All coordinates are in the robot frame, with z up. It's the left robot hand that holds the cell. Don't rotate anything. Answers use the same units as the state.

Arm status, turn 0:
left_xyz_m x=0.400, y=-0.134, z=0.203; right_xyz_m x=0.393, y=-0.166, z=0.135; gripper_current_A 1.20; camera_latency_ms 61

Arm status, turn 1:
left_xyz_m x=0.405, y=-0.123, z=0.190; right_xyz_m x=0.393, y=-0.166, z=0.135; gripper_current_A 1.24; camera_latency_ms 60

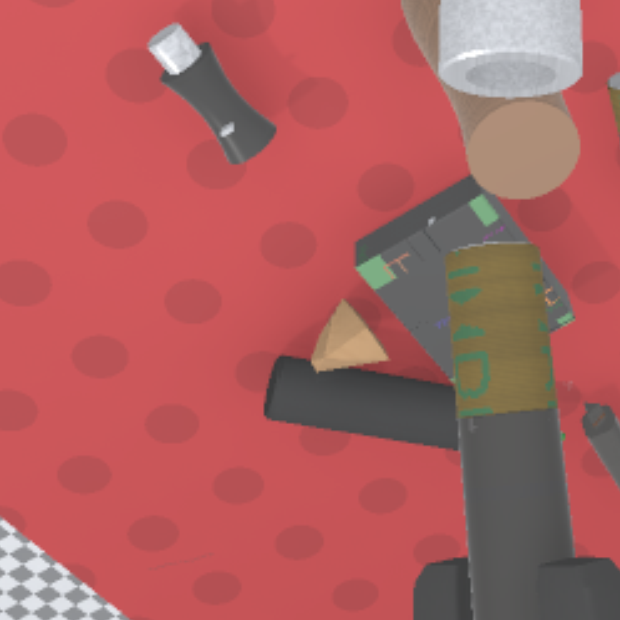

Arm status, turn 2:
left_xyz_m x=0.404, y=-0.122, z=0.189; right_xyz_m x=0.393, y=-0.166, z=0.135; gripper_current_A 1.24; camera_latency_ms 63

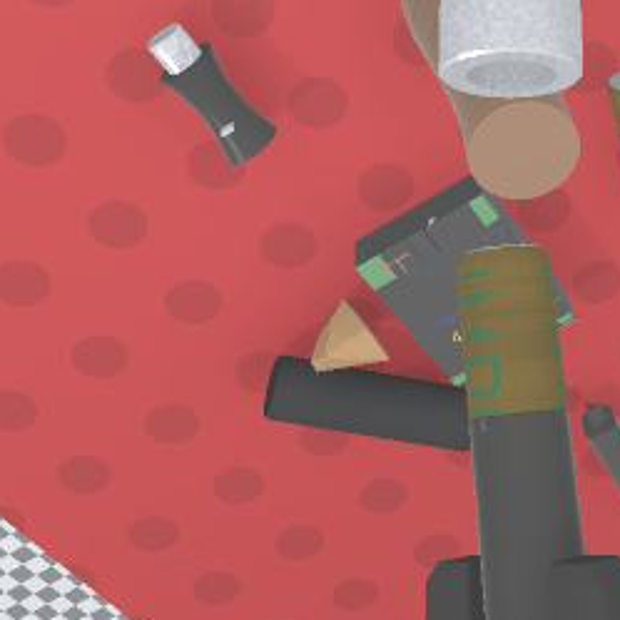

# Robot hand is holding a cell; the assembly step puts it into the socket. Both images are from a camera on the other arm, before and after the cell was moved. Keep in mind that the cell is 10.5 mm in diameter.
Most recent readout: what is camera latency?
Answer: 63 ms
